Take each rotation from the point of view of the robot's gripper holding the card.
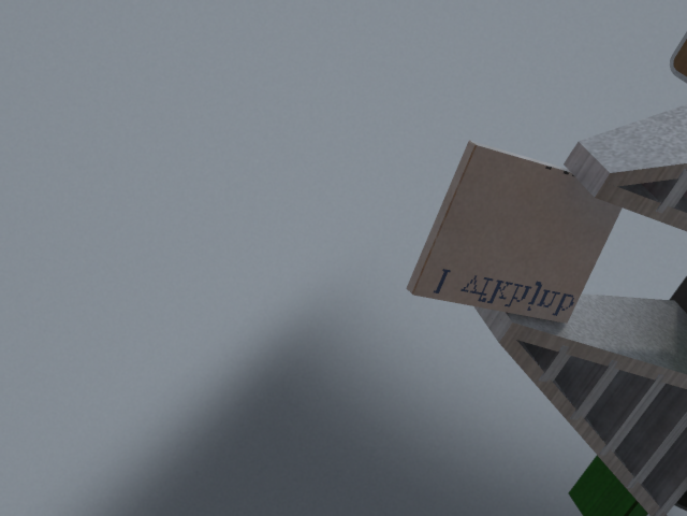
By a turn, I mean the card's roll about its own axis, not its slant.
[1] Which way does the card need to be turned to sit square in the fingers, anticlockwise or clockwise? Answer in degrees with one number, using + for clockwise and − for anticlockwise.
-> -11

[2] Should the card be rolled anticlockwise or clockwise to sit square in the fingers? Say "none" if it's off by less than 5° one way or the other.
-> anticlockwise
